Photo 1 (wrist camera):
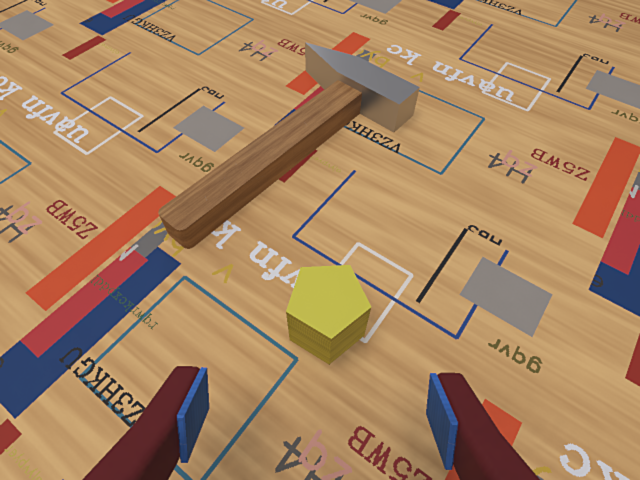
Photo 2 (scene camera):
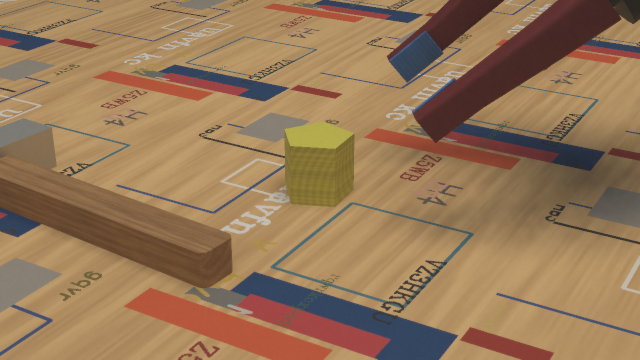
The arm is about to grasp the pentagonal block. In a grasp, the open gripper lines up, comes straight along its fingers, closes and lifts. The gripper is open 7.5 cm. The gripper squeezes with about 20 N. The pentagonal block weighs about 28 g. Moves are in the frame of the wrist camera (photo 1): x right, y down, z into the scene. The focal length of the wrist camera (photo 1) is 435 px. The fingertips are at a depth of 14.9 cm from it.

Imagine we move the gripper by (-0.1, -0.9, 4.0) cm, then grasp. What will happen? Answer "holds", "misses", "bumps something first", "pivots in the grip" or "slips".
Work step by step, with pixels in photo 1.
Open fingertips: (230, 335) and (402, 339)
Their height above the table: 2.7 cm
Way in: clear.
The fingers overlap it by 0.6 cm from their tips.
They meet a corner or a slope.
That's too steep for friction to hold.
Answer: slips
